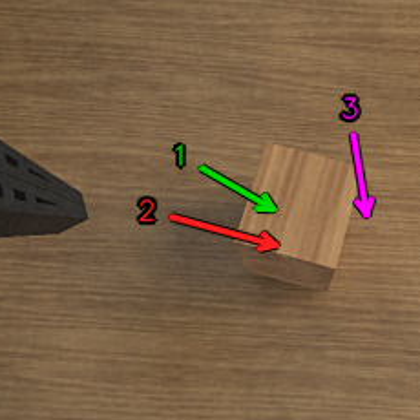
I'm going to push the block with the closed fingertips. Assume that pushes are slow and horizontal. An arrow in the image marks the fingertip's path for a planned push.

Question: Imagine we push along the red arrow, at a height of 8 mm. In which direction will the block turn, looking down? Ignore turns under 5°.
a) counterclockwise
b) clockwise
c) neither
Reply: a
